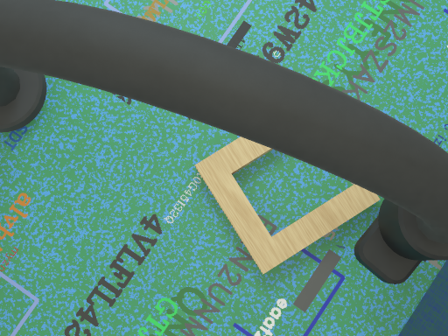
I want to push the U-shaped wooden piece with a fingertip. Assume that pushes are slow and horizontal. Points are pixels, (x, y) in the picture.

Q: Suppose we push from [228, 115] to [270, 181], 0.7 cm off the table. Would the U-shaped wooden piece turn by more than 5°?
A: No
